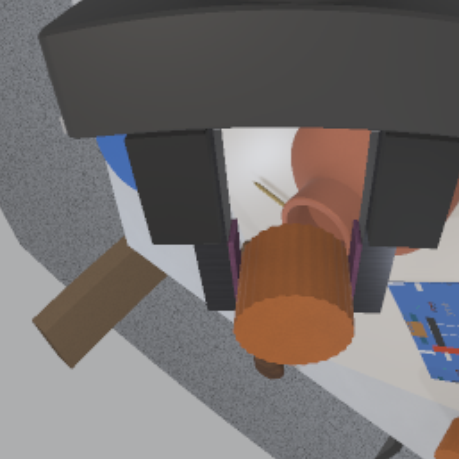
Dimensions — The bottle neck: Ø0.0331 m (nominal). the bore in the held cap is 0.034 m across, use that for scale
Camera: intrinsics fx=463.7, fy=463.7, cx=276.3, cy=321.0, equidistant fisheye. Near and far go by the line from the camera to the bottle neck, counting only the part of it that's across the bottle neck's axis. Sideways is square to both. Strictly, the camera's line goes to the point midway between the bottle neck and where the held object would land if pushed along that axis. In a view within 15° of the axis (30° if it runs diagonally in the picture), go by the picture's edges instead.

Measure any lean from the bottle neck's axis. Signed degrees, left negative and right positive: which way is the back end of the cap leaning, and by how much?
+29°
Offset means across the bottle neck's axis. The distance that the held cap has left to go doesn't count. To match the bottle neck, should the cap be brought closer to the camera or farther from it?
Farther
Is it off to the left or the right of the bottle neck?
right
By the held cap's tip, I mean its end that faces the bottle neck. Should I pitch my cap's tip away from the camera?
No.
